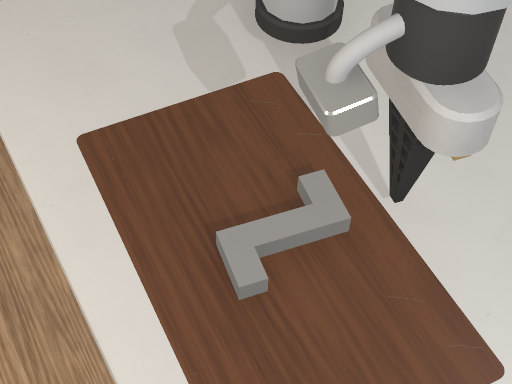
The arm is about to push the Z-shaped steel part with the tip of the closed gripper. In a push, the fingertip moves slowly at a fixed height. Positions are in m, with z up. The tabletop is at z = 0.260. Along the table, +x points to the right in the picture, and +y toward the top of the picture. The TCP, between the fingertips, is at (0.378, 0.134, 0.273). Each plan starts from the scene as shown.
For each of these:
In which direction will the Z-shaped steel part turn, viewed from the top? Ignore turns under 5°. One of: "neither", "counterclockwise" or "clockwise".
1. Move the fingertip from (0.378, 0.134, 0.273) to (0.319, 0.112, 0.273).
neither
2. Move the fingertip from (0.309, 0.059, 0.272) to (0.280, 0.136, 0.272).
counterclockwise
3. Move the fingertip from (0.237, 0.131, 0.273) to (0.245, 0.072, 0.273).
counterclockwise
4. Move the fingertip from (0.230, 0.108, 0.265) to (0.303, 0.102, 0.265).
counterclockwise
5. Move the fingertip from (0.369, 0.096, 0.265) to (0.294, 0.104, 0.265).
counterclockwise
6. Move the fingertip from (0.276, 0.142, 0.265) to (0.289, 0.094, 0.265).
neither
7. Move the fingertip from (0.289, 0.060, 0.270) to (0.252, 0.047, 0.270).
clockwise
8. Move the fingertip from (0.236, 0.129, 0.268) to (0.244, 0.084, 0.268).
counterclockwise
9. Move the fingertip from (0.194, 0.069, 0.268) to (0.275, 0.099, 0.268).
neither
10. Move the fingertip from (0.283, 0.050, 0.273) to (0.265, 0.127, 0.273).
clockwise
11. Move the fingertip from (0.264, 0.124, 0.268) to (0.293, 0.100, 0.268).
neither
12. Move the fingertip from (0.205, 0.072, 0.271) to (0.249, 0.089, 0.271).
neither
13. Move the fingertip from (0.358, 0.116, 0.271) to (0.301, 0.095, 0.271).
clockwise
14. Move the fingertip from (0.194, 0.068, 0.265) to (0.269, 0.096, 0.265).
neither
